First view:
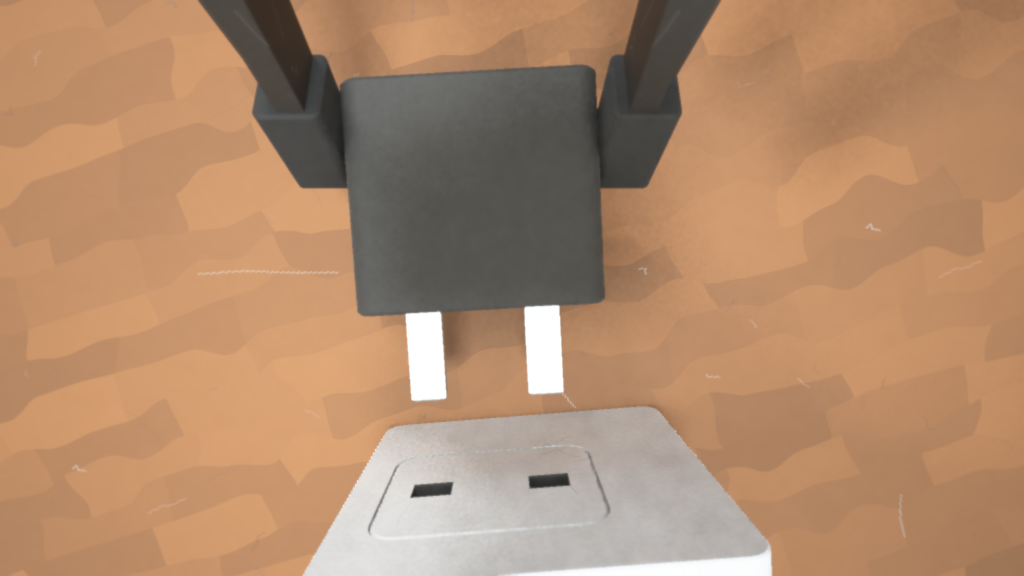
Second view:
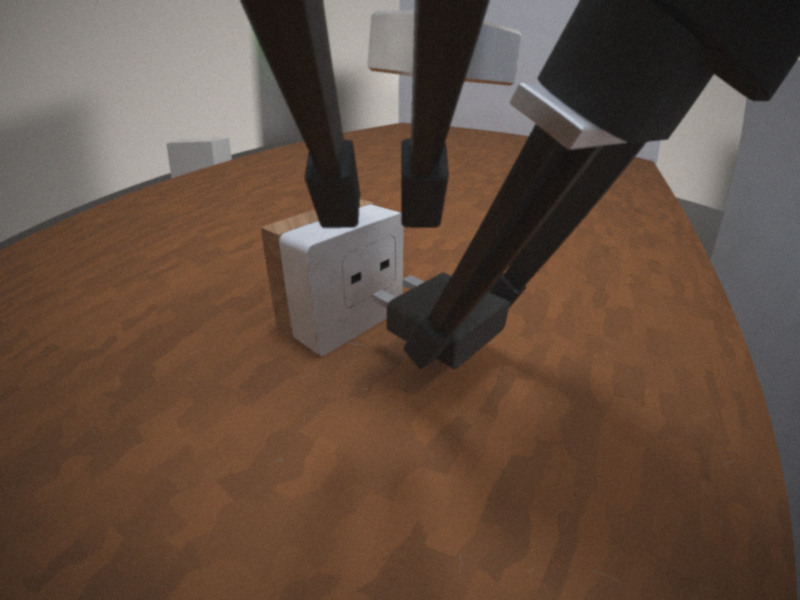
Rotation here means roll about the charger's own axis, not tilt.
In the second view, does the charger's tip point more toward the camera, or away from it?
away
